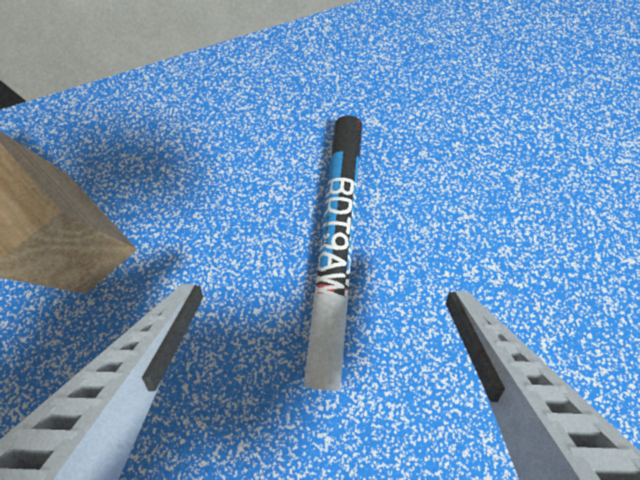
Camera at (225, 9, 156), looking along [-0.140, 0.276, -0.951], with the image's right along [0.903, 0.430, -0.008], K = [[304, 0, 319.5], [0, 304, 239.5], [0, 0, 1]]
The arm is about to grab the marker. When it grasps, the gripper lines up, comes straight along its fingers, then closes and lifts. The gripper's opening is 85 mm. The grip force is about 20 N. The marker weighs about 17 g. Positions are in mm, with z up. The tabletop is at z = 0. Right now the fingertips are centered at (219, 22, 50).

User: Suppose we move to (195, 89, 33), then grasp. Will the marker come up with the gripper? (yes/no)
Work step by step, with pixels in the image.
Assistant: Open fingertips: (248, 146) and (428, 149)
Their height above the table: 33 mm
Way in: clear.
Between the pads: nothing. They close 19 mm to the side of it.
Answer: no

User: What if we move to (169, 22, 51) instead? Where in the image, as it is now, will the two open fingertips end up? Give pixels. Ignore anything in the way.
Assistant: (86, 231) and (316, 237)

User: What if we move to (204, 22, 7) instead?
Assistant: (209, 290) and (382, 295)
